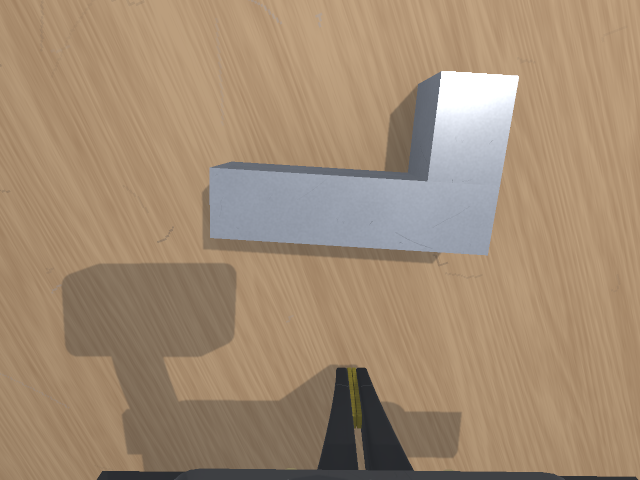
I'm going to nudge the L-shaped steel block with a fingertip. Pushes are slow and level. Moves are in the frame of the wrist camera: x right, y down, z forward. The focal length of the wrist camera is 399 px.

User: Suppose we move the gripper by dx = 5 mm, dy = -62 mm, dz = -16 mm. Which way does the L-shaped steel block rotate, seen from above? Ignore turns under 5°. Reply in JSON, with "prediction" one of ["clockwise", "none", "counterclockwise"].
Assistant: {"prediction": "none"}
